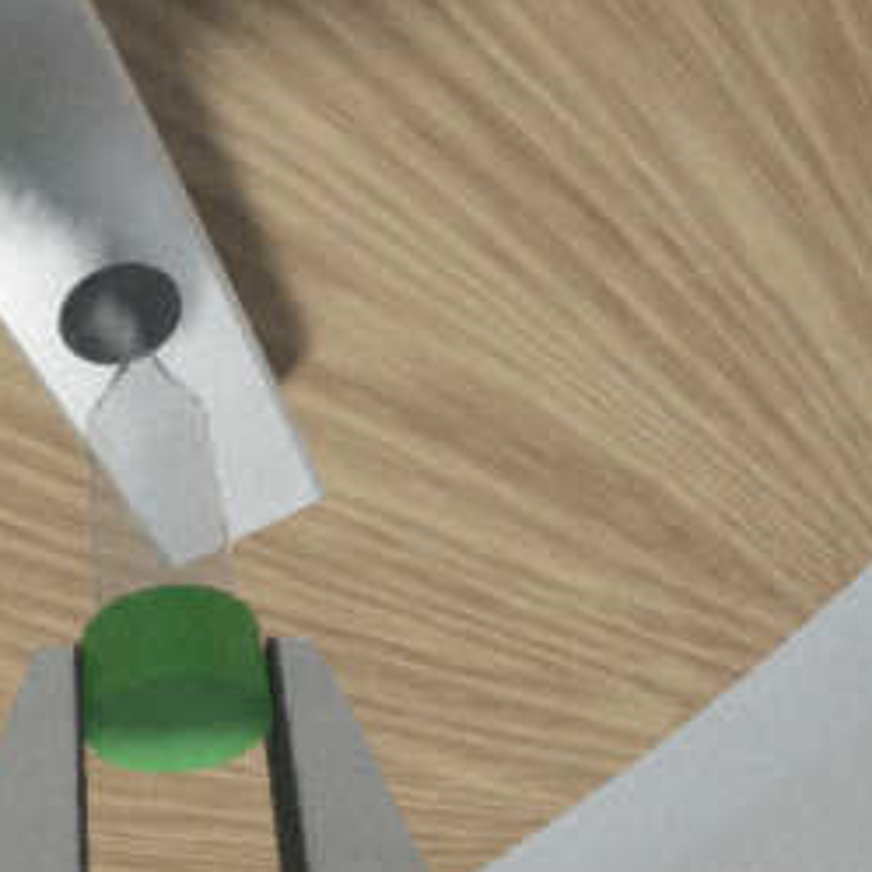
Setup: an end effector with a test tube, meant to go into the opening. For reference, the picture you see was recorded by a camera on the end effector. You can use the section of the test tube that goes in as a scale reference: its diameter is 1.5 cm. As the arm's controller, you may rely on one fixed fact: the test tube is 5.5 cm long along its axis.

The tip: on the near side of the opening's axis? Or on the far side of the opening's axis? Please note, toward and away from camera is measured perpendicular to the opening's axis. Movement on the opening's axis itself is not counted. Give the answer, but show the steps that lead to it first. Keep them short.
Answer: Tip at [139, 357], opening at [120, 316]
Gap along the axis ≈ 1.3 mm
Pushed straight in, it lands at [137, 351]
Its miss has a component of 38.8 px to the far side
Scale that way ≈ 5.87 px/mm
Offset = 38.8 / 5.87 = 6.6 mm
Answer: Far side
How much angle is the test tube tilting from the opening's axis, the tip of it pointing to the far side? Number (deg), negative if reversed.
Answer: 3
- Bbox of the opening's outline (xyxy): [57, 262, 182, 365]
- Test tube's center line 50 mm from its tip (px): [174, 680]
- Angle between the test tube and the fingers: 5°
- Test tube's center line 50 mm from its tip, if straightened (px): [255, 673]
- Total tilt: 9°
